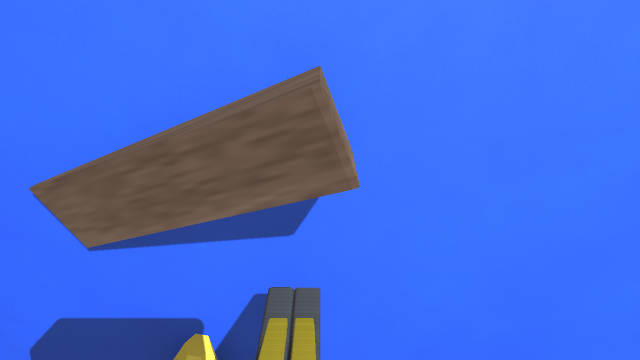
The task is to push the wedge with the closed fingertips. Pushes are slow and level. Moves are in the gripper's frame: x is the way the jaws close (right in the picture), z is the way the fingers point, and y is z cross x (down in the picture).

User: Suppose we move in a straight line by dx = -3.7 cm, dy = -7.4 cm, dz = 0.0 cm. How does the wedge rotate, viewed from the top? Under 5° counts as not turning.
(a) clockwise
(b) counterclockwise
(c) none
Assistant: a

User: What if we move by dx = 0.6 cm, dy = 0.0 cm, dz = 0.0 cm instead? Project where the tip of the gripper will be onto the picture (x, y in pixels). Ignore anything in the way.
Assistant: (309, 298)

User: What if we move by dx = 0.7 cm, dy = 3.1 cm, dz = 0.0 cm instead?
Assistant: (313, 347)
